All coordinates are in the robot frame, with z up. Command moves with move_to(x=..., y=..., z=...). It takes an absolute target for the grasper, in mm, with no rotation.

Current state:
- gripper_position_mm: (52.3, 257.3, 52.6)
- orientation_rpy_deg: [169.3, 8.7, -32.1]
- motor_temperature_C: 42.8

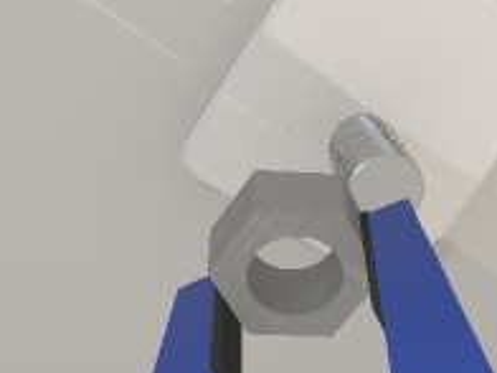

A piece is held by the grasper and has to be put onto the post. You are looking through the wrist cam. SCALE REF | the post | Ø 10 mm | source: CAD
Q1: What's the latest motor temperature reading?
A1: 42.8 C
